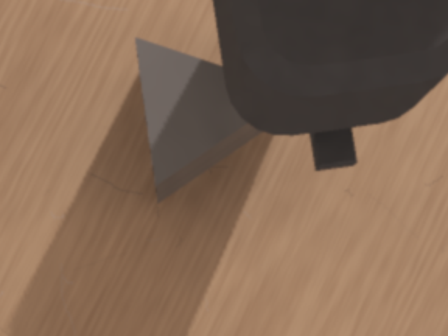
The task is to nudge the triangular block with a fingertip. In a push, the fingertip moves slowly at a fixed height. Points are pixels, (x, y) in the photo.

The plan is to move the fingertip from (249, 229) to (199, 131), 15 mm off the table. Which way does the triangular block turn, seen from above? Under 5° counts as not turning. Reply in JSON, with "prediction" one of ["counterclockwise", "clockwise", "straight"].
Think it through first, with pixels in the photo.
In the photo, it goes mostly up.
The center of mass is at (194, 118). Projected to the push's height, it's at (193, 122).
The push's line passes through the center of mass.
Pushing up, through the center of mass, slides it with almost no turn.
Answer: {"prediction": "straight"}
